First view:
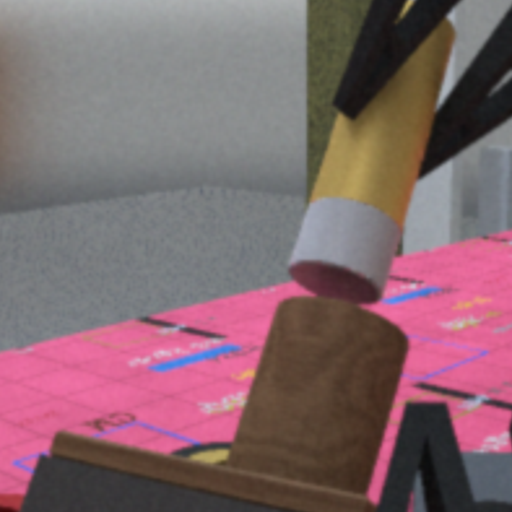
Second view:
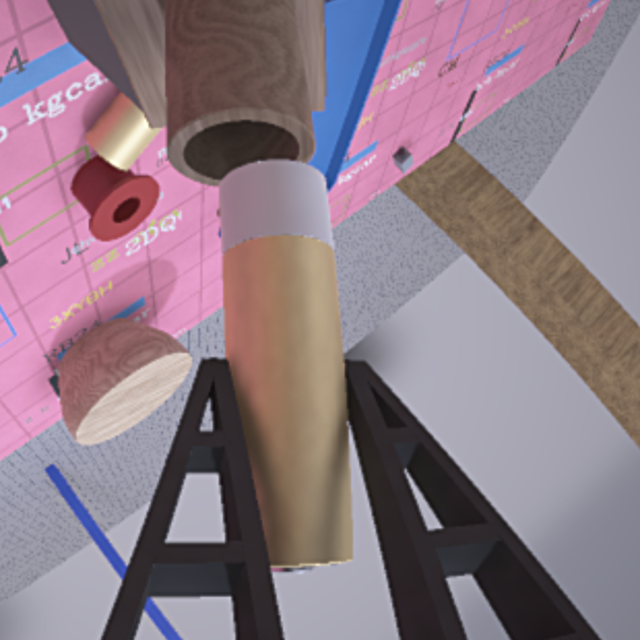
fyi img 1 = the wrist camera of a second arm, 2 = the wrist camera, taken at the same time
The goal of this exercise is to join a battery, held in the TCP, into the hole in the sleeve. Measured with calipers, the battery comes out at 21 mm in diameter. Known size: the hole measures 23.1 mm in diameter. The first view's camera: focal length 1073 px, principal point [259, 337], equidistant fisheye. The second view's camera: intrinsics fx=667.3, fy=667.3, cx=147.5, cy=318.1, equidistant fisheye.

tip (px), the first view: [335, 284]
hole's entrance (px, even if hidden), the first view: [343, 326]
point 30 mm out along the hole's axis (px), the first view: [379, 204]
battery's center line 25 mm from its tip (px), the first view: [365, 184]
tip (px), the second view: [272, 186]
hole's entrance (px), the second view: [241, 153]
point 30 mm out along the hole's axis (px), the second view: [250, 296]
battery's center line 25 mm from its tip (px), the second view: [281, 308]
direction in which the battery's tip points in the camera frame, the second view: [0.00, -0.95, 0.31]
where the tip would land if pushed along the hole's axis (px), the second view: [269, 156]
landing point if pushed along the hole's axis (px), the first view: [326, 314]
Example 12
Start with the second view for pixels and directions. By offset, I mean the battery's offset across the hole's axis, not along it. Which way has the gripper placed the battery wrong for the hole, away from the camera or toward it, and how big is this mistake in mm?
Away from the camera, 1.8 mm.
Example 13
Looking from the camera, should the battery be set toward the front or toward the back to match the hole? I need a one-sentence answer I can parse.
It should be set toward the front.
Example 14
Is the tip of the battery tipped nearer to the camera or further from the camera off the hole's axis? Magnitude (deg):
0°
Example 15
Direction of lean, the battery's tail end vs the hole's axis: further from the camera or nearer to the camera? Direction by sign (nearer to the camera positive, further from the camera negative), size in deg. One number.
0
